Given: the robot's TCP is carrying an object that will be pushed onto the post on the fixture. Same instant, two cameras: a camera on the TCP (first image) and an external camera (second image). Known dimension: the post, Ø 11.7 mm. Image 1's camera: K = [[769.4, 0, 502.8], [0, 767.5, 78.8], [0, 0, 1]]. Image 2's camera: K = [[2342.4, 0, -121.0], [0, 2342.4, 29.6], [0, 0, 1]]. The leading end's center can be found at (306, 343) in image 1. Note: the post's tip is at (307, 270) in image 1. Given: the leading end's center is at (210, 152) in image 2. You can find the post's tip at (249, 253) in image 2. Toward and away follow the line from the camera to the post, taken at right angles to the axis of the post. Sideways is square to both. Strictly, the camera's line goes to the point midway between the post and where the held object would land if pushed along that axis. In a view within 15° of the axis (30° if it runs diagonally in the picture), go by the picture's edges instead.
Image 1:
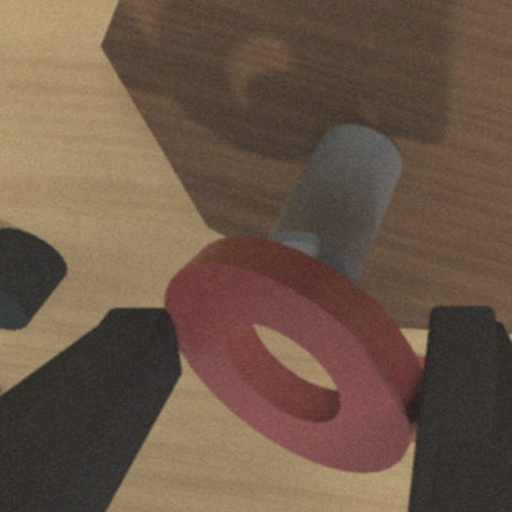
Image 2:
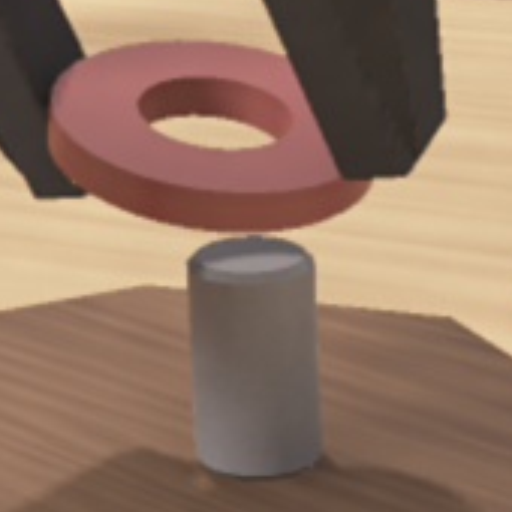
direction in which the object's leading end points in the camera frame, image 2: [-0.04, 0.90, 0.43]
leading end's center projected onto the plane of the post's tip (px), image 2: (214, 248)
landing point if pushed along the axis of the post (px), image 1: (336, 273)
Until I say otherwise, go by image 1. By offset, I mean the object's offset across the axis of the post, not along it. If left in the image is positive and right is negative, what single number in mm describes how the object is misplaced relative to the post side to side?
-3.3 mm
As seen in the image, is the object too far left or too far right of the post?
Too far right
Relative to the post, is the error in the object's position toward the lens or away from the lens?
Toward the lens
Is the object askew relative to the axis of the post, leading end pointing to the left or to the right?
right
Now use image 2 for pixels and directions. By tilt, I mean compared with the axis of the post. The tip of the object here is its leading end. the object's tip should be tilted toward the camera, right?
yes
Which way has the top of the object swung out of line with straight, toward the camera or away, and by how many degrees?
Toward the camera, 11°
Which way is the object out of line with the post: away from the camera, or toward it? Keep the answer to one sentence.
It is out of line away from the camera.
